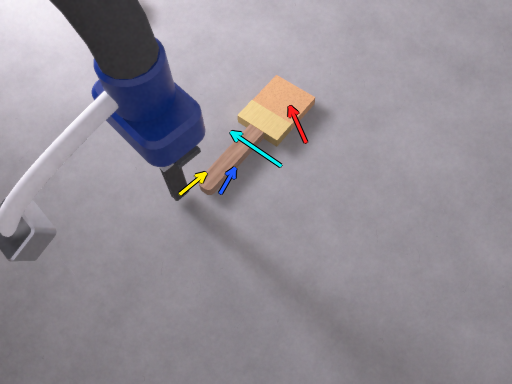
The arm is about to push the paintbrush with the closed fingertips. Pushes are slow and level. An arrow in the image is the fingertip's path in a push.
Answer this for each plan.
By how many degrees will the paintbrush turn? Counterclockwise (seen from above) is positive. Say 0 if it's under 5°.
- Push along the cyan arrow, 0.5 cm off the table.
-27
